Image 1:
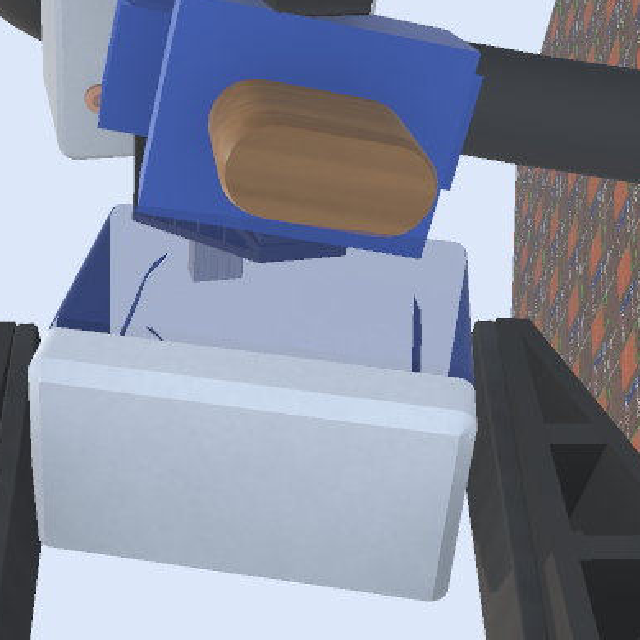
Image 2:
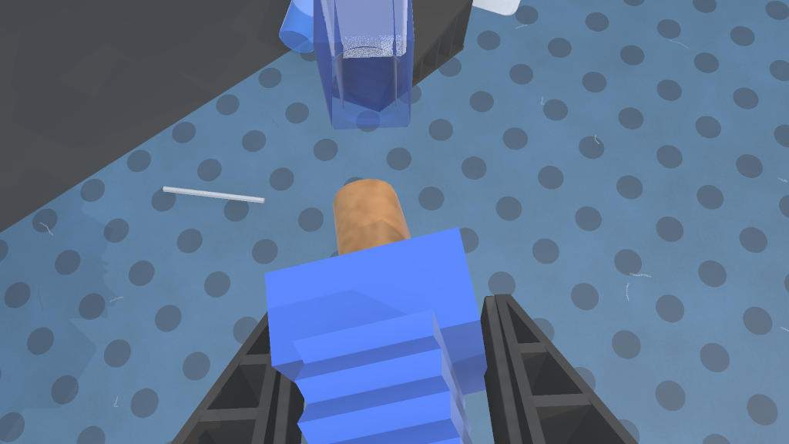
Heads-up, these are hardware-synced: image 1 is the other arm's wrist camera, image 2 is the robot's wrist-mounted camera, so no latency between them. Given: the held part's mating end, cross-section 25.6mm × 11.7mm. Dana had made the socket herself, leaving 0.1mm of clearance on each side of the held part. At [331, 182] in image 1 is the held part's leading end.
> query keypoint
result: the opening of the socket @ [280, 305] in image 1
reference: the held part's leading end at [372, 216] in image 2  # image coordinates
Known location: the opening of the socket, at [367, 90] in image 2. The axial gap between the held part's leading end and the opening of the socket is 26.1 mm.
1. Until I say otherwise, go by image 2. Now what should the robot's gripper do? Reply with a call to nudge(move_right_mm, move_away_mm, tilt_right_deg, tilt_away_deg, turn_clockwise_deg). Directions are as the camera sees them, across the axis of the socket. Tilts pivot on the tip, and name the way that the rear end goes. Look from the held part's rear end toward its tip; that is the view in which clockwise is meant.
nudge(-0.3, -2.6, -6, 14, 9)

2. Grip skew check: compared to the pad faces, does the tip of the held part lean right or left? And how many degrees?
left, 7°

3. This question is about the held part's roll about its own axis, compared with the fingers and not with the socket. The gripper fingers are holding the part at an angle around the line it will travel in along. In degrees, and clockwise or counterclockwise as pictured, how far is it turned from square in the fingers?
10 degrees, counterclockwise

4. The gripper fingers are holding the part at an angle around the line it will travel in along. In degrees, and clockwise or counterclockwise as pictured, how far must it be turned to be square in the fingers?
10 degrees, clockwise
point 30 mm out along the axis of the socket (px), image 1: [311, 163]
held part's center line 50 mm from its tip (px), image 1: [276, 67]
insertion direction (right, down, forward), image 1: [-0.13, 0.44, -0.89]
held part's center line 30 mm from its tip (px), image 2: [398, 370]
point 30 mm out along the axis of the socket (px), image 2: [371, 231]
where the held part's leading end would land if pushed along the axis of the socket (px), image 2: [369, 97]
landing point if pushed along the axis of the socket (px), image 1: [309, 311]
